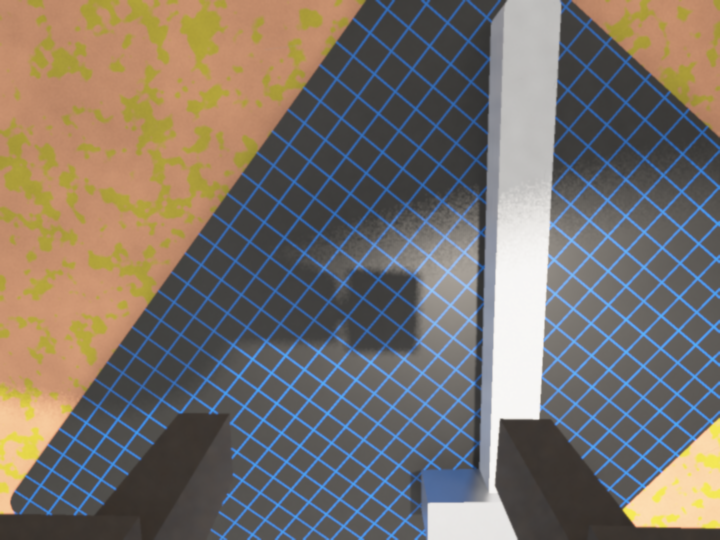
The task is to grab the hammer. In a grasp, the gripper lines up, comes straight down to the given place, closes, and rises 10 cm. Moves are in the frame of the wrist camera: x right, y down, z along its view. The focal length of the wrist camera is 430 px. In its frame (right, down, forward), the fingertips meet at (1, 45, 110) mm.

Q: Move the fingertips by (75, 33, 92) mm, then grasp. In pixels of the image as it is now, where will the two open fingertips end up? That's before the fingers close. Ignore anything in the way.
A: (450, 435) and (594, 437)

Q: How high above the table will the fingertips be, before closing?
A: 9 mm

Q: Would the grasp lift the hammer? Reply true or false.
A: true
